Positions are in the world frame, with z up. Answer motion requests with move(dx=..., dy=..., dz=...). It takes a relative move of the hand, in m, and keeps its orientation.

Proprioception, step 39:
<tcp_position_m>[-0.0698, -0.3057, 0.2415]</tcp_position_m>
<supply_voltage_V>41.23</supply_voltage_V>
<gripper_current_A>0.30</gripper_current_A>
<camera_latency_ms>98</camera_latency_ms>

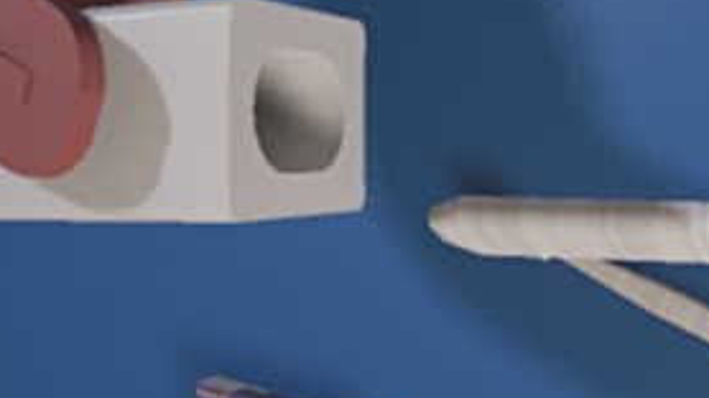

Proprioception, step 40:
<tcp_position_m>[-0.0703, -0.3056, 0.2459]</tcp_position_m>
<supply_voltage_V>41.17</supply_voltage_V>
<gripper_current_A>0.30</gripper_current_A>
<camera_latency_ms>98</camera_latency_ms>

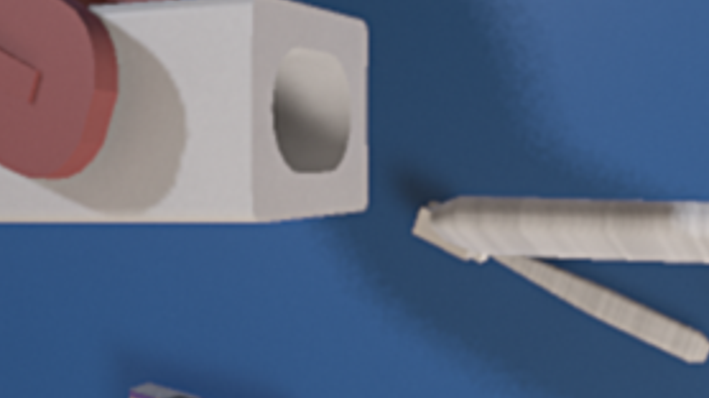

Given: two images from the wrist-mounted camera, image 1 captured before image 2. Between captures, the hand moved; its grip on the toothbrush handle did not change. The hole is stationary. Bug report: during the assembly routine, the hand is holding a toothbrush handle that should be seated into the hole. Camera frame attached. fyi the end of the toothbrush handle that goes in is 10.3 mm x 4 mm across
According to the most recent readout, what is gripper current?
0.30 A

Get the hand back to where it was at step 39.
move(dx=0.0005, dy=-0.0001, dz=-0.0044)
